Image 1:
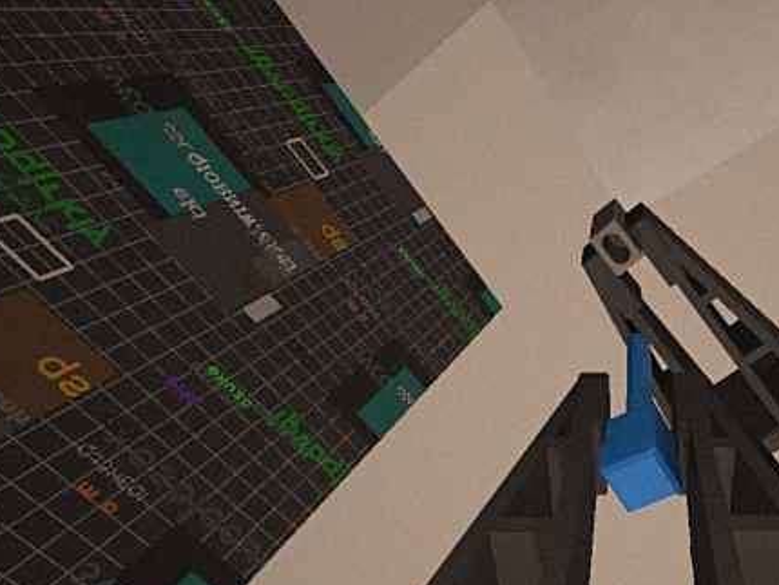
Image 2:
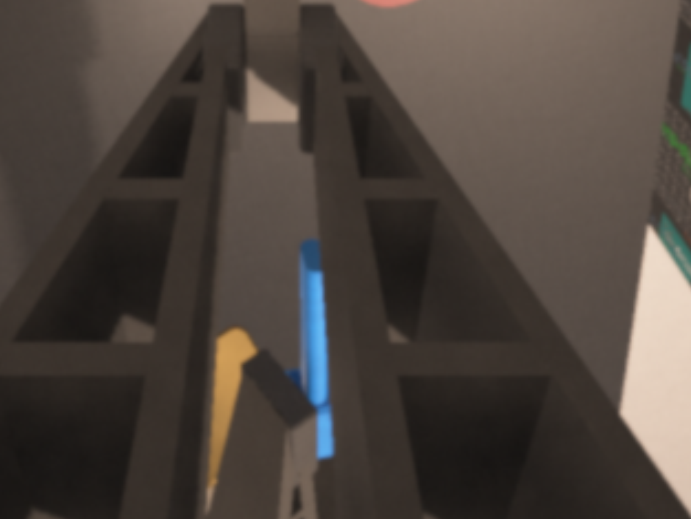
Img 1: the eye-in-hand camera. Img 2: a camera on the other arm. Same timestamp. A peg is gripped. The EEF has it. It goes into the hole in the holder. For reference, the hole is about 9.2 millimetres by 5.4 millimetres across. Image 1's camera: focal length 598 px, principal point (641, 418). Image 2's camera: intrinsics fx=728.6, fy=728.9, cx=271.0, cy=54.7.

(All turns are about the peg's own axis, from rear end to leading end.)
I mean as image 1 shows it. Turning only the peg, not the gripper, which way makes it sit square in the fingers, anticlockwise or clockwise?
clockwise
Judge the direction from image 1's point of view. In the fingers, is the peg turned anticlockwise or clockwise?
anticlockwise
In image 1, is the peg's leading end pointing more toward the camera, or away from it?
away
